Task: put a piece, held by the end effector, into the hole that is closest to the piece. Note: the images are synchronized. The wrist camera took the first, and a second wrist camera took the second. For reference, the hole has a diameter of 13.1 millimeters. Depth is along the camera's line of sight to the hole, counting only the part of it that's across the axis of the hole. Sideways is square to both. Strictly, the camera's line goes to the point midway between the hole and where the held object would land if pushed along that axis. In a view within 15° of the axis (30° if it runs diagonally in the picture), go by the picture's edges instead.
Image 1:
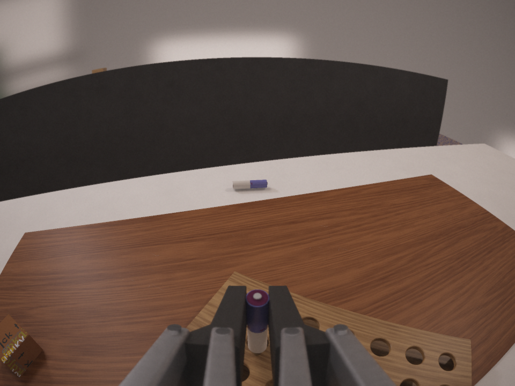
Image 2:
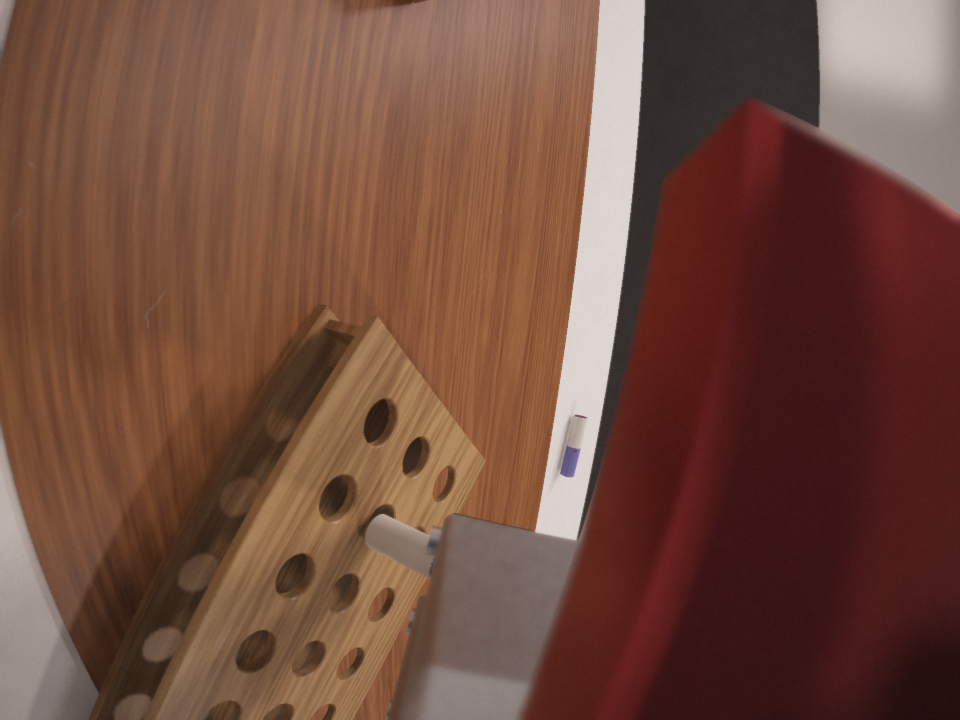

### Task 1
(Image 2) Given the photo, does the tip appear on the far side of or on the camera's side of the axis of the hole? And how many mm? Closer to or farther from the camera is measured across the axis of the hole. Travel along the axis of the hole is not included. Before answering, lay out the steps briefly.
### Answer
Image 2: tip at (376, 530), hole at (380, 525)
Image 1: tip at (257, 345), hole at (257, 340)
Let g be the gap along the axis, d the offset away from image 2's camera, and s the offset downward in image 2
s ≈ 1.9 mm
In image 2 it looks -0.5 mm out along the axis: 0.84 g + 0.54 d = -0.5
In image 1 it looks -3.0 mm out along the axis: 0.5 g + 0.78 d - 0.37 s = -3.0
Solving: g = 2.2 mm, d = -4.4 mm
Answer: Camera's side, 4.4 mm
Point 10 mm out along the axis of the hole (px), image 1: (257, 331)
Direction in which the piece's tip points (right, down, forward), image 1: [0.00, 0.88, 0.47]
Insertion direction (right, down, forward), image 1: [0.00, 0.88, 0.48]
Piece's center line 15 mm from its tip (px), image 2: (419, 551)
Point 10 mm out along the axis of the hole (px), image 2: (407, 538)
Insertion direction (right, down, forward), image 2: [-0.85, -0.21, 0.48]
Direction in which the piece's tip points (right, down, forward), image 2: [-0.86, -0.21, 0.47]
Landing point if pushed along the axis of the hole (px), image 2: (370, 527)
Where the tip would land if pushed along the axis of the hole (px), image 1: (257, 347)
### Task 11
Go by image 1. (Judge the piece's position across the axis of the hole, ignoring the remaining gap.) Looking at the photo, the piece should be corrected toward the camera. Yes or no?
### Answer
No
